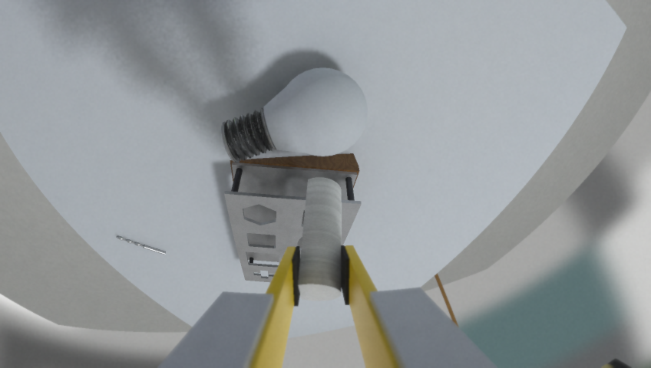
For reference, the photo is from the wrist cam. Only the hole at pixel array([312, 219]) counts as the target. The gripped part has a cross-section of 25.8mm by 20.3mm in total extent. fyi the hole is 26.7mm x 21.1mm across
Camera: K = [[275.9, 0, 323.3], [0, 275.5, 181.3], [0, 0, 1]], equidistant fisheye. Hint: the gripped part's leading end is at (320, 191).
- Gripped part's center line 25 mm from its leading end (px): (318, 225)
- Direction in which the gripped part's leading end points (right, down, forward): [0.04, -0.74, 0.67]
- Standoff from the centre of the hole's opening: 4.9 mm
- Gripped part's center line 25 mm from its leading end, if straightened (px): (321, 225)
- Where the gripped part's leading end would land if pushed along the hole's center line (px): (320, 185)
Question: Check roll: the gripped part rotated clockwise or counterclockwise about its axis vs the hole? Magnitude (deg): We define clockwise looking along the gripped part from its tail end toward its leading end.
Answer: 9 deg counterclockwise
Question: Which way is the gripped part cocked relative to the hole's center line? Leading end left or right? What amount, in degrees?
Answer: 4 deg right
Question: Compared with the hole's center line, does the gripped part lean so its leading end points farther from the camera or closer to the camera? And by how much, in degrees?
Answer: 1 deg farther
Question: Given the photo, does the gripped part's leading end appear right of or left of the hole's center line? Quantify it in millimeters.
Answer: 5.4 mm right
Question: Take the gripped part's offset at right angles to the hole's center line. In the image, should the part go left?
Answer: Yes
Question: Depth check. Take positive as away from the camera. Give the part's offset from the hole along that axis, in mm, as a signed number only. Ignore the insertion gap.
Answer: -38.9
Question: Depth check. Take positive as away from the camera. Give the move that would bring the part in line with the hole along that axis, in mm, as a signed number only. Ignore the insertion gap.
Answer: +38.9
